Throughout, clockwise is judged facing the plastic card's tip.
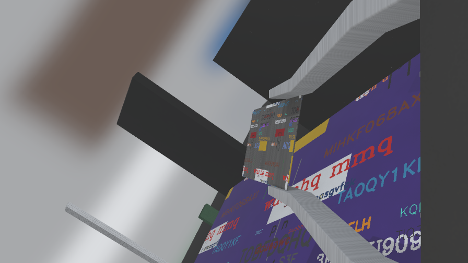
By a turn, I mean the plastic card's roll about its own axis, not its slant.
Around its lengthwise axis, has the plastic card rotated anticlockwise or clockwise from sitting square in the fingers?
anticlockwise

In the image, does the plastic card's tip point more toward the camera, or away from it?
away
